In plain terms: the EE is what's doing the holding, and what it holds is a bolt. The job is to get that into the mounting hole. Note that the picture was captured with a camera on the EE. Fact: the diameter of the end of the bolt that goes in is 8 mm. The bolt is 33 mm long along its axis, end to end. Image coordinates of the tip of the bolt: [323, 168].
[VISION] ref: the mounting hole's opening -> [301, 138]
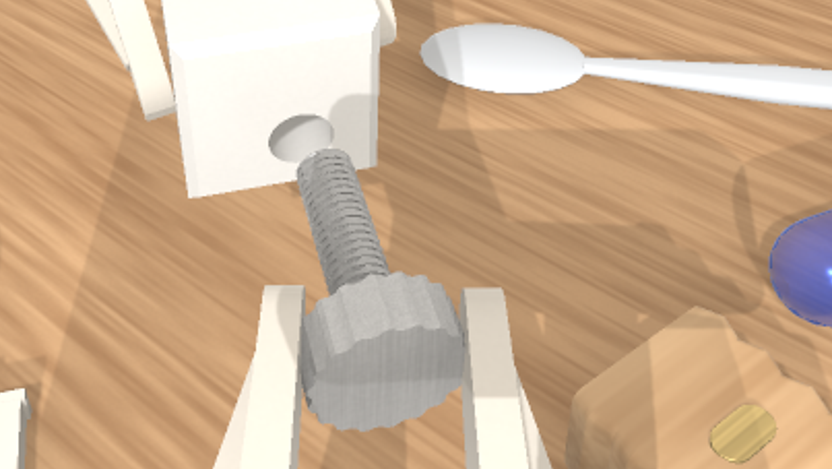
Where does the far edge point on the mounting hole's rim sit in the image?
[307, 160]

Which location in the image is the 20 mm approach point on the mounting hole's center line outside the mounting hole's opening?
[331, 248]

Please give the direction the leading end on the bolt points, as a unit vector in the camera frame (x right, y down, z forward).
[-0.25, -0.59, 0.77]

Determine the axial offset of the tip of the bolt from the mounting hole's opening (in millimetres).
8.3 mm

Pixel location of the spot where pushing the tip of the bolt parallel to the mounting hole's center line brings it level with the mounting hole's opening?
[311, 125]

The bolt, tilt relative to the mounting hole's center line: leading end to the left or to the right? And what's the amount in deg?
left, 1°

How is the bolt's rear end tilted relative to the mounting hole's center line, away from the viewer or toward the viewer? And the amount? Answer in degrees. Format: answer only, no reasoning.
0°

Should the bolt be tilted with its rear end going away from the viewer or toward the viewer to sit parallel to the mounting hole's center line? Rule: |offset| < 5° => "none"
none

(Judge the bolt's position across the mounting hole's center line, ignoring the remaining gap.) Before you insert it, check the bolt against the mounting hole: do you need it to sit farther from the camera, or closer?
Farther

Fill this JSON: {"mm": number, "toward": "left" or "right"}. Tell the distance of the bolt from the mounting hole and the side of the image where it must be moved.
{"mm": 1.9, "toward": "left"}

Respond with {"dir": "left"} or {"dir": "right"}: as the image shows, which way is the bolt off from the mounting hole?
{"dir": "right"}

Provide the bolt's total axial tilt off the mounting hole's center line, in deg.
1°
